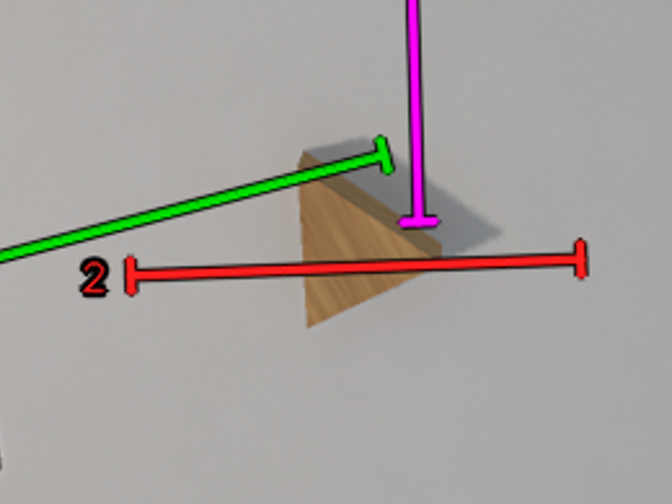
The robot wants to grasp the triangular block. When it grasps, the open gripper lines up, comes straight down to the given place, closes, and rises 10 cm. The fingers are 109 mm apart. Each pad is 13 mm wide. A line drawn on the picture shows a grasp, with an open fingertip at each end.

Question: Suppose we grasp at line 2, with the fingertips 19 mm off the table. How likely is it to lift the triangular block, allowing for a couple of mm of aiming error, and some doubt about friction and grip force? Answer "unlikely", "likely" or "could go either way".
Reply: unlikely
